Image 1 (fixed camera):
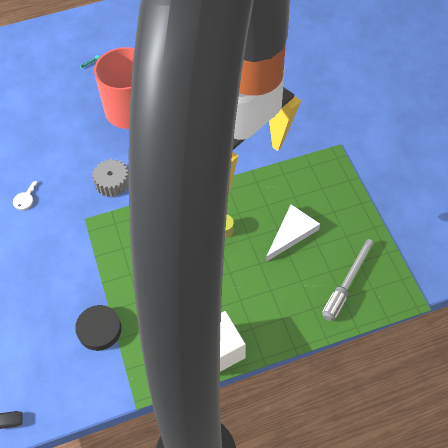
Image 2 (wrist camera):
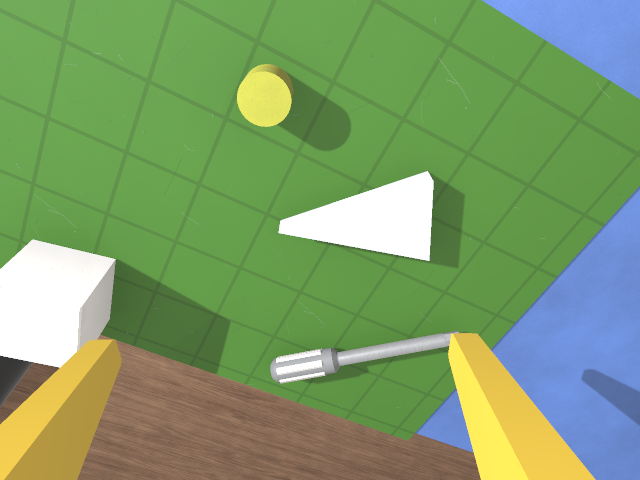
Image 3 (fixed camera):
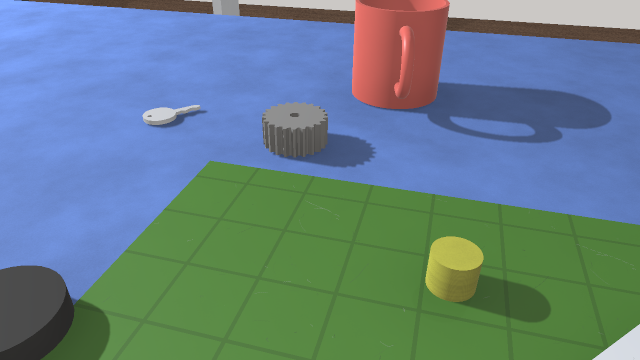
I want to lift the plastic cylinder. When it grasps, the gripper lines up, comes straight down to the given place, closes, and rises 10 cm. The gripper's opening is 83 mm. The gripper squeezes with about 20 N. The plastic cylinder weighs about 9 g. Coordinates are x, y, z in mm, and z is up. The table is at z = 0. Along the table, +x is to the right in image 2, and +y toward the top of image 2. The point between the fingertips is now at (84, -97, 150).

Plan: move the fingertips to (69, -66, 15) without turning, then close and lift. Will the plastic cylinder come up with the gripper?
Yes.

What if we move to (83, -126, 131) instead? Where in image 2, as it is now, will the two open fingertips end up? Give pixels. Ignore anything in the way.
(156, 374) and (417, 370)

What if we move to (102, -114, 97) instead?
(228, 282) and (454, 278)
